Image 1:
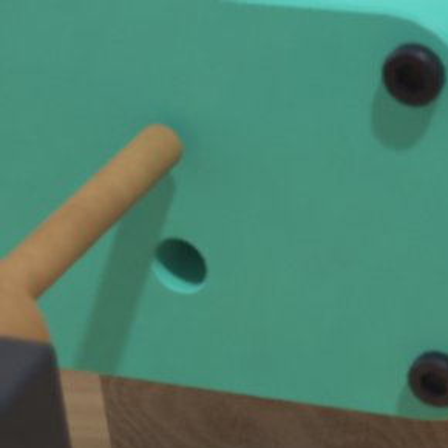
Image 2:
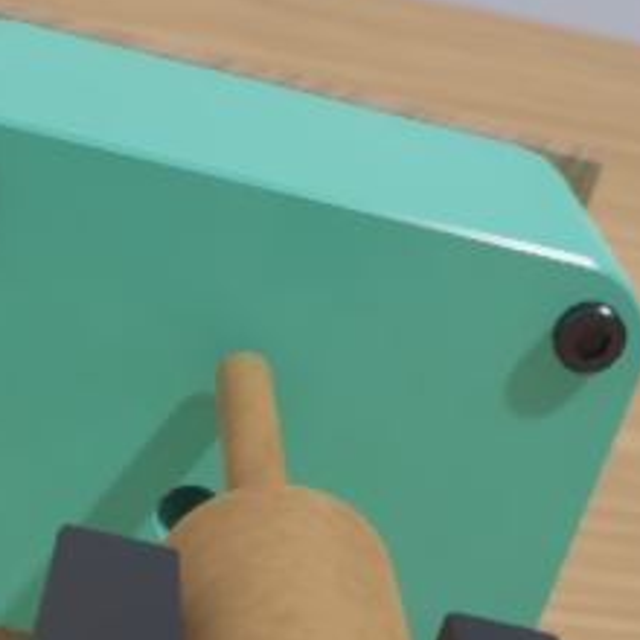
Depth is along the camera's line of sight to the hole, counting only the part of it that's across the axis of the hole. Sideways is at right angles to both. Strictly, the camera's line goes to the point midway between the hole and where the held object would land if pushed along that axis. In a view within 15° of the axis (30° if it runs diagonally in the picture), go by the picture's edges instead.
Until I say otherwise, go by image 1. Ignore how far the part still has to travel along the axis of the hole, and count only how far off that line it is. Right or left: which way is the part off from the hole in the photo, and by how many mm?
Left, 8.8 mm

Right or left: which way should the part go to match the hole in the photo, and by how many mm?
Right, 8.8 mm

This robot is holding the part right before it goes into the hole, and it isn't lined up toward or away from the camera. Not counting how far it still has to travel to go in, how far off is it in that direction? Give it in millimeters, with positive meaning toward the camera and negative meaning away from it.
+9.8 mm
